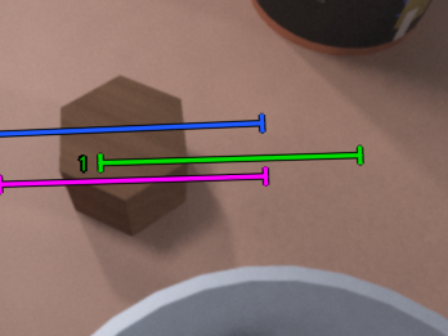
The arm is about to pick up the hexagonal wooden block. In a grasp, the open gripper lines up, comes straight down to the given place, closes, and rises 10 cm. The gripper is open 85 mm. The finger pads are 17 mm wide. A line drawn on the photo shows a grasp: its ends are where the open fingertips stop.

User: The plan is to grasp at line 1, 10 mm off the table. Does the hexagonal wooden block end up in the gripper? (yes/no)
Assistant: no
